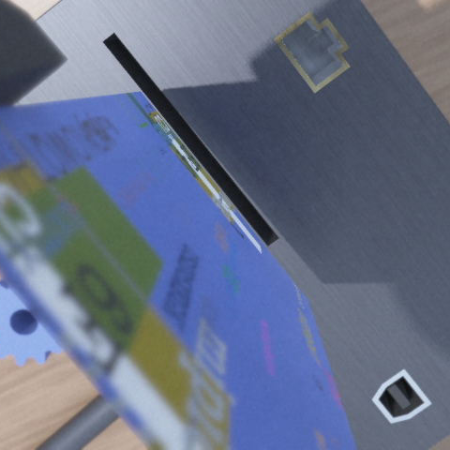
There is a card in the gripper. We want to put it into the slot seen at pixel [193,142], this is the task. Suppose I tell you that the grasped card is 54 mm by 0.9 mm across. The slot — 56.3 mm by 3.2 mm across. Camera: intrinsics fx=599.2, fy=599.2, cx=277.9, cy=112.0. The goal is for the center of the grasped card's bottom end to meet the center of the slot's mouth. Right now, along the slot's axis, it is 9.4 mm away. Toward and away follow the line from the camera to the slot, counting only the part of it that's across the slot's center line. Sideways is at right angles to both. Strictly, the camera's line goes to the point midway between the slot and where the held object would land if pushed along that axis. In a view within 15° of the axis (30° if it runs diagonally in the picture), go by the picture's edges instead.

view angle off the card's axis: 11°

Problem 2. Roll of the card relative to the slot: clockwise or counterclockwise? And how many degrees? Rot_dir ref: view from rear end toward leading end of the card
0°

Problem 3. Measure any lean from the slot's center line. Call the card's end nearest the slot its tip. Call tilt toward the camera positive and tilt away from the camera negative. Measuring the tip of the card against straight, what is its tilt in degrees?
-7°

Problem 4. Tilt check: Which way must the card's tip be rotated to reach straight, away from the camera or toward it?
The tip must be rotated 7° toward the camera.

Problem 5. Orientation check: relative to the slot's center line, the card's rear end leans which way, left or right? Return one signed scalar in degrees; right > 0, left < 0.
0
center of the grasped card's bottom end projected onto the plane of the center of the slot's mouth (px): (227, 185)
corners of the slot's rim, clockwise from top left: (102, 41), (114, 32), (279, 238), (267, 246)

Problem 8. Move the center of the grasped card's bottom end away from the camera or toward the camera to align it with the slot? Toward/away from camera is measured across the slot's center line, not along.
toward

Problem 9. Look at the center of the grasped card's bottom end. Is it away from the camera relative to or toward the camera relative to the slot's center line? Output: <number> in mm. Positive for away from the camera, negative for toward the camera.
6.4
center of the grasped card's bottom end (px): (224, 198)
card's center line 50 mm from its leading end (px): (215, 283)
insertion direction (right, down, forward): [-0.02, -0.16, 0.99]
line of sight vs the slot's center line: 14°

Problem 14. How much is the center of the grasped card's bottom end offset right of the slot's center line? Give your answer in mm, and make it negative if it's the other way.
9.9

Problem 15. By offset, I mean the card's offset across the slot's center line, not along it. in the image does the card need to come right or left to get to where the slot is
left
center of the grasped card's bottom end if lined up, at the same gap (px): (187, 152)
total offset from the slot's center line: 11.8 mm
